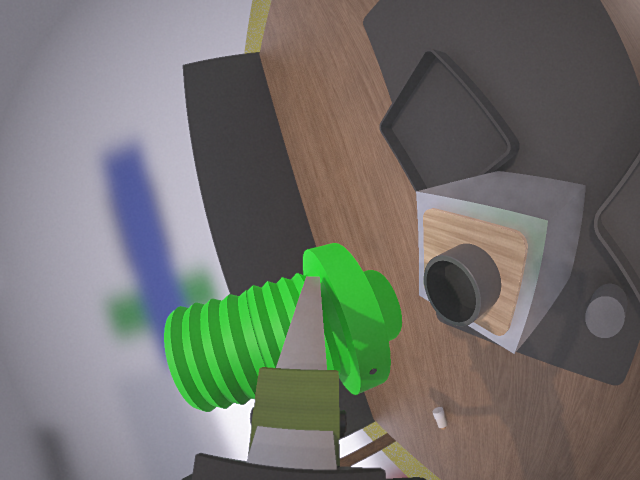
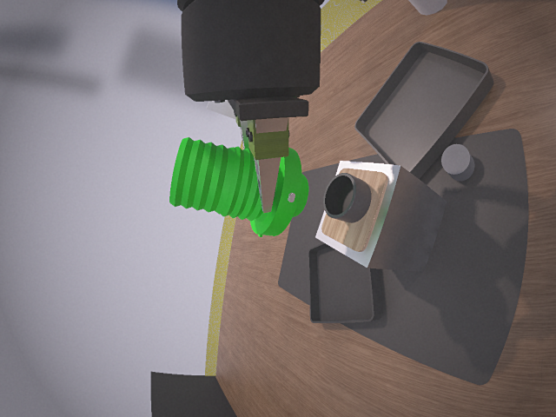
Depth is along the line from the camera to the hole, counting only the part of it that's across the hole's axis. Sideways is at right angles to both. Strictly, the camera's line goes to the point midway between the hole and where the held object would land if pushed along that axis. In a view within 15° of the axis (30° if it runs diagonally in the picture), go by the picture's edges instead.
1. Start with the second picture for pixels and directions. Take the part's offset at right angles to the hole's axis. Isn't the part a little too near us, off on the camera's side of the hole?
No
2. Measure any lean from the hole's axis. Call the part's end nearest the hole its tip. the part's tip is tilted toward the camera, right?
yes
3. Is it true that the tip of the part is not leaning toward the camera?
No
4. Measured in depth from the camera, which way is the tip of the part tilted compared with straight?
Toward the camera
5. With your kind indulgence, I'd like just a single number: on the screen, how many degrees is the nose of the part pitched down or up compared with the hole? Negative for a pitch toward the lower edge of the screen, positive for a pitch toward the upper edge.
+5°
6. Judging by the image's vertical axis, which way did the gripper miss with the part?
Down
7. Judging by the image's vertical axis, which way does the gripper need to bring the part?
Up
